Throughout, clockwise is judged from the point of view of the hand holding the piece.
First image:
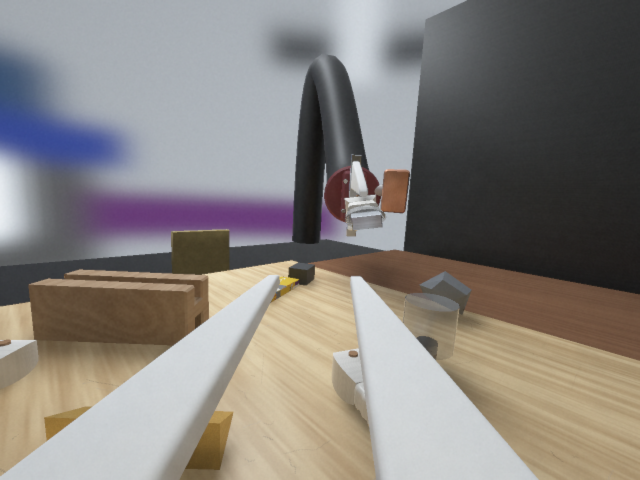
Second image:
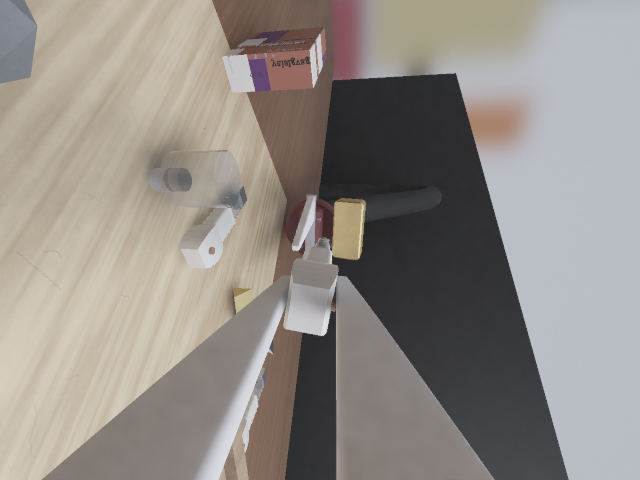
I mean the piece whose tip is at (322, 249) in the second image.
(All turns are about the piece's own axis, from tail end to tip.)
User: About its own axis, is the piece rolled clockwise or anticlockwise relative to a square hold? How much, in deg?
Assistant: clockwise, 10°
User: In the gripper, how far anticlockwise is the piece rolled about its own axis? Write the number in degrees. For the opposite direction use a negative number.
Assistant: -10
